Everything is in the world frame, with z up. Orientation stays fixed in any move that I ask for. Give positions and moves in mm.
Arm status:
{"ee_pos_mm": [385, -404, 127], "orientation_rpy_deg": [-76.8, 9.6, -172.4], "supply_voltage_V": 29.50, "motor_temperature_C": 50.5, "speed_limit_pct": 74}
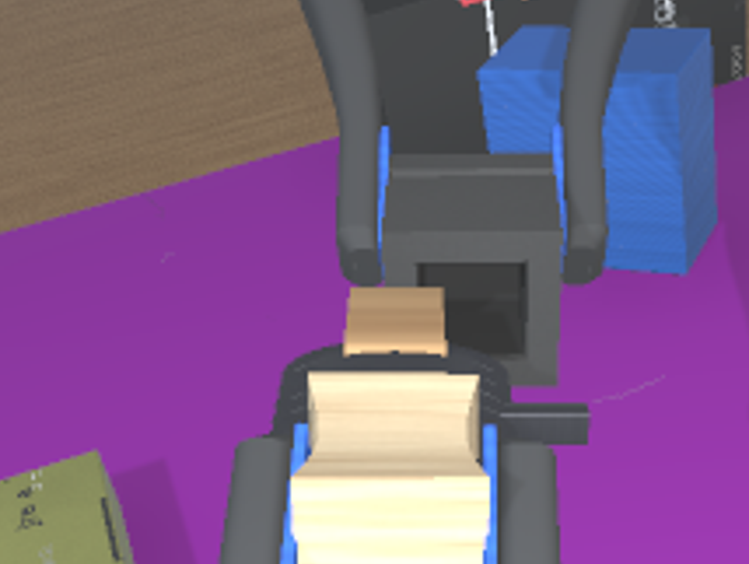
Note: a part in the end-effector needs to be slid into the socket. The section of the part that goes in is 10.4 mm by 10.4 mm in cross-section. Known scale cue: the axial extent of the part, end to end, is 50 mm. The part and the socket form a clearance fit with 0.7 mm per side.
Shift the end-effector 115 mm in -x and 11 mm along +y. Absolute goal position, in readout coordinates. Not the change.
[270, -393, 127]
